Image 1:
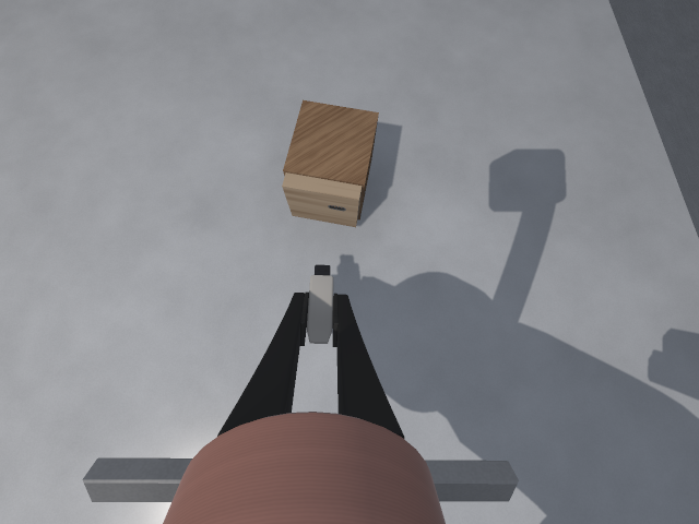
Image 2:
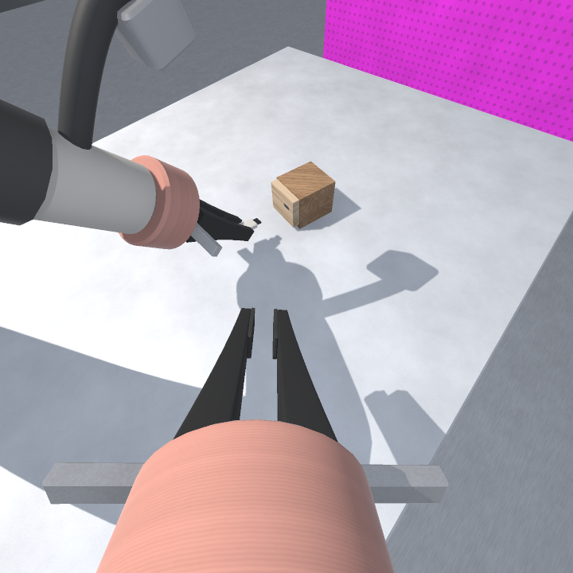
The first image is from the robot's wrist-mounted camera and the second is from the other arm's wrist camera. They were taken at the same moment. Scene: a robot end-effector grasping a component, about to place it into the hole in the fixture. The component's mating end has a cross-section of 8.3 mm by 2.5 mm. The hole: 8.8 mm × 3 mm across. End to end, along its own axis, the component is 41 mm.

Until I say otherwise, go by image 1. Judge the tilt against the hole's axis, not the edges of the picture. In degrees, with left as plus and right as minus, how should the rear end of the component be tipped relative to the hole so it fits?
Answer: +8°

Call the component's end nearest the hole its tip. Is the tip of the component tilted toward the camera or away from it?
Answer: away
